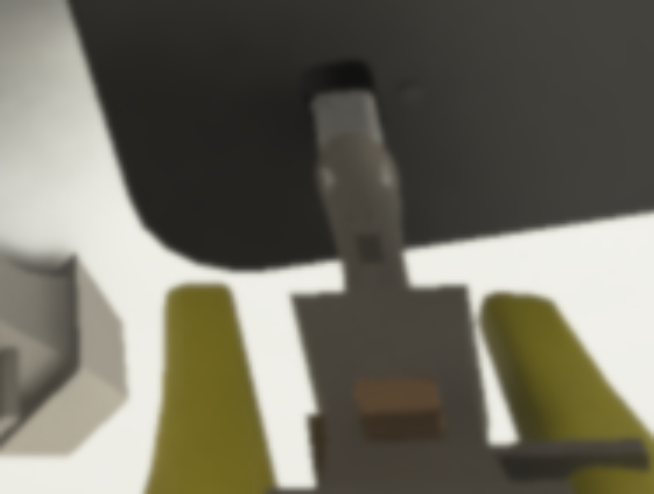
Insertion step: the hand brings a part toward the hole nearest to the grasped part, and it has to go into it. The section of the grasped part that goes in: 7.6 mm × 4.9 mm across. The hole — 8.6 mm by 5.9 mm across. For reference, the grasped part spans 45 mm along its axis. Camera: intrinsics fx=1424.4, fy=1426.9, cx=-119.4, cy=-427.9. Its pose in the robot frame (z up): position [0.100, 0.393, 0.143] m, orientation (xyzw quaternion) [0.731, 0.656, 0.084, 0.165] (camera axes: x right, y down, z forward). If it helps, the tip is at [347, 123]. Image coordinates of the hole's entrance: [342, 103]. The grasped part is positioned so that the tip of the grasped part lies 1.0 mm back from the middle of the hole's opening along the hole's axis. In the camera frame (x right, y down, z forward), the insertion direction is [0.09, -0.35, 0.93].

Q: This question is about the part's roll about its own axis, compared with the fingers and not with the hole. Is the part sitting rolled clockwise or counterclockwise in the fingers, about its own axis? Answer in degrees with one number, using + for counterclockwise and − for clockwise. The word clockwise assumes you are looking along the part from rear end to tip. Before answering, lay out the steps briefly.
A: Across its tip, its midline runs from [317, 126] to [377, 121]
Square in the fingers, that would run from [317, 120] to [377, 126]
So it's rolled about 15° counterclockwise
Answer: 15
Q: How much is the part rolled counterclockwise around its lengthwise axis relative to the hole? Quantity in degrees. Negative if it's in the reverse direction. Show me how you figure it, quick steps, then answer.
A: Across its tip, its midline runs from [317, 126] to [377, 121]
Matched to the hole, that would run from [317, 126] to [376, 120]
So it's rolled about 2° clockwise
Answer: -2
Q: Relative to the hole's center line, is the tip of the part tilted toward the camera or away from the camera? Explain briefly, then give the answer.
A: If it were straight, the part would be seen about 42° from end-on
It's seen about 48° from end-on
Its rear end leans 48 - 42 = 6° away from the camera, so its tip points toward the camera
Answer: toward
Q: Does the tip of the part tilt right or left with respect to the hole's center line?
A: right
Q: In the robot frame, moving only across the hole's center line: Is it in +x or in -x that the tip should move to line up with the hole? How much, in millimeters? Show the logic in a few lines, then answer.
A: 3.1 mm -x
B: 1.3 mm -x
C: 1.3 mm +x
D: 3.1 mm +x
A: Move right ≈ 0.1 mm, along [-0.21, 0.98, 0.00]
Move away from the camera ≈ -1.3 mm, along [0.98, 0.21, 0.00]
x: 0.1 × -0.21 + -1.3 × 0.98 = -1.3 mm
Answer: B
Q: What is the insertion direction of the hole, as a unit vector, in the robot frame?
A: [0.00, 0.00, -1.00]
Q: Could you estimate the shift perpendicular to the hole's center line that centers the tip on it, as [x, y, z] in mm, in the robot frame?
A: [-1.3, -0.2, 0.0]
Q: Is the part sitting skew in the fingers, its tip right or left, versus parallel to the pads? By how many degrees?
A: 5 deg right
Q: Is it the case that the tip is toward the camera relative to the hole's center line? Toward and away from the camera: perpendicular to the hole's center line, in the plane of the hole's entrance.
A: no
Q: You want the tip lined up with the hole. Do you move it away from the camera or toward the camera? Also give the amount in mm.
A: 1.3 mm toward
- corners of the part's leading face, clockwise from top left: [310, 93], [371, 88], [383, 153], [324, 157]
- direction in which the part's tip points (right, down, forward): [0.14, -0.45, 0.88]
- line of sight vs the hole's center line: 42 deg
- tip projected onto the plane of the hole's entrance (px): [344, 115]
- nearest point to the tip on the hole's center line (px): [344, 111]
